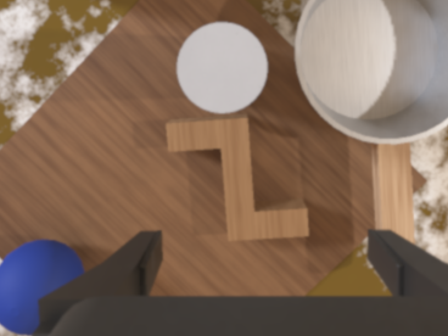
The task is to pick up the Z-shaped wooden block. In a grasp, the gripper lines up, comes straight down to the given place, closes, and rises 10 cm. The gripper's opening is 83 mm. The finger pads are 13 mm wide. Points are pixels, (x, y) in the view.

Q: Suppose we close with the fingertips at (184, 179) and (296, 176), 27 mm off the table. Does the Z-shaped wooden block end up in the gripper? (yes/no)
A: no
